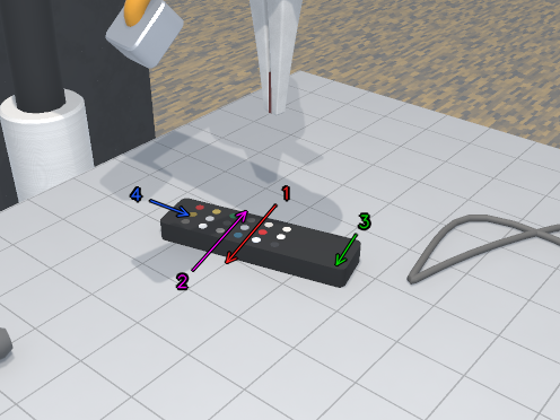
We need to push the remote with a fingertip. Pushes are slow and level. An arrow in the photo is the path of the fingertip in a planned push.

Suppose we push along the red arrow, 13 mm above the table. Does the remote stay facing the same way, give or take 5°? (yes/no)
no
